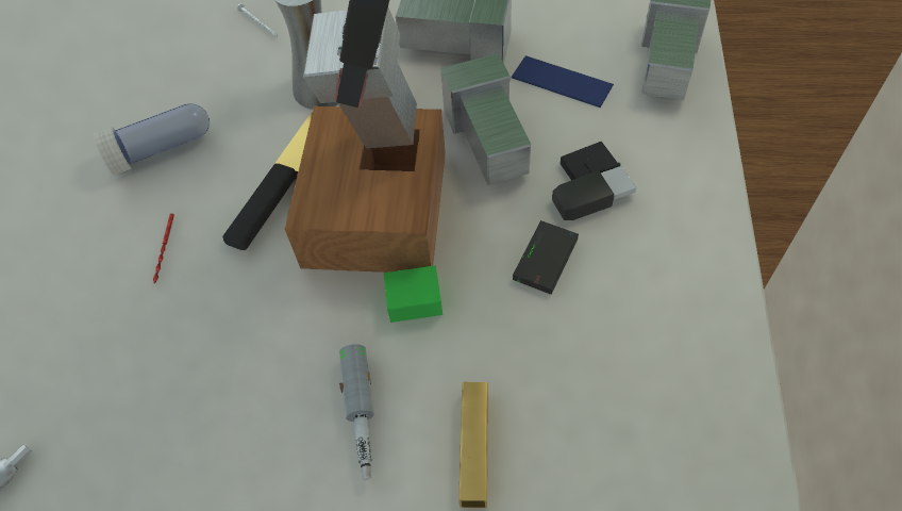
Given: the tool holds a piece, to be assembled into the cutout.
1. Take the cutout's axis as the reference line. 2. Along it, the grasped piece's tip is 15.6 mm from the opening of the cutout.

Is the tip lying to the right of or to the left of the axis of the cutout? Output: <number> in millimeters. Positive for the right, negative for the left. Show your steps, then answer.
Tip at (392, 126), cutout at (390, 149)
Gap along the axis ≈ 15.6 mm
Pushed straight in, it lands at (394, 143)
Its miss has a component of 5.7 px to the right
Scale that way ≈ 1.53 px/mm
Offset = 5.7 / 1.53 = 3.7 mm
Answer: 3.7

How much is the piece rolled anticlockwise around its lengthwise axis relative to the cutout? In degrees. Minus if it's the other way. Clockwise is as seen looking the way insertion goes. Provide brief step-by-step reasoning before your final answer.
Across its tip, its midline runs from (371, 128) to (413, 125)
Matched to the cutout, that would run from (371, 128) to (413, 125)
So it's rolled about 0°
Answer: 0

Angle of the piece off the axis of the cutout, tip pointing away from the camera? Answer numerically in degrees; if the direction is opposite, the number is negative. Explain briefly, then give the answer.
Tip at (392, 126)
30 mm back along its center line: (377, 99)
If it were straight, that would be at (386, 93)
The difference has a component of 3.5 px nearer to the camera
At about 1.19 px/mm, that's 3.5 / 1.19 = 2.9 mm
Its back end leans asin(2.9 / 30) = 6° that way, so its tip points further from the camera
Answer: 6

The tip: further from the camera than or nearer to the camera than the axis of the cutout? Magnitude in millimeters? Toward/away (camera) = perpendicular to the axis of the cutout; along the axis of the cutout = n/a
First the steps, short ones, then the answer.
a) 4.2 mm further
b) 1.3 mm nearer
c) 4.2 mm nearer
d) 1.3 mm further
Tip at (392, 126), cutout at (390, 149)
Gap along the axis ≈ 15.6 mm
Pushed straight in, it lands at (394, 143)
Its miss has a component of 4.9 px further from the camera
Scale that way ≈ 1.16 px/mm
Offset = 4.9 / 1.16 = 4.2 mm
Answer: a

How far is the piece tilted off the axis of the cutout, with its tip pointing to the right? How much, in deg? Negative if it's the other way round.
12

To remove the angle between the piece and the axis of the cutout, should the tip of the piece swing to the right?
No

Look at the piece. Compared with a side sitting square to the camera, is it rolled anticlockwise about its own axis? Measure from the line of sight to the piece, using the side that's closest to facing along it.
No
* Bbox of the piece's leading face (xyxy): [368, 106, 415, 147]
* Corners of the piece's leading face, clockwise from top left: (373, 110), (415, 106), (411, 144), (368, 147)
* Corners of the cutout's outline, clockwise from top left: (367, 128), (419, 129), (414, 171), (359, 169)
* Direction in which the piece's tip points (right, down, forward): [0.23, 0.41, 0.88]
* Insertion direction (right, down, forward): [0.05, 0.54, 0.84]
